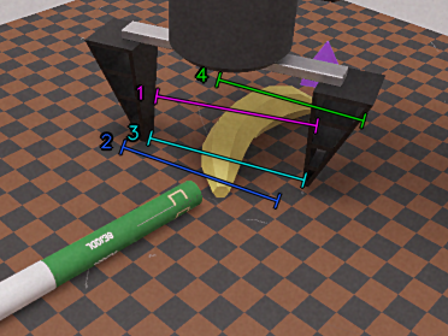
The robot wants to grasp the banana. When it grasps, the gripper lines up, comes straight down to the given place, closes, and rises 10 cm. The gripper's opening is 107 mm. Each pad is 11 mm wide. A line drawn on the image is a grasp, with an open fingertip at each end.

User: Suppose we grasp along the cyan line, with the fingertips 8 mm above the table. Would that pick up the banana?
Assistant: Yes.
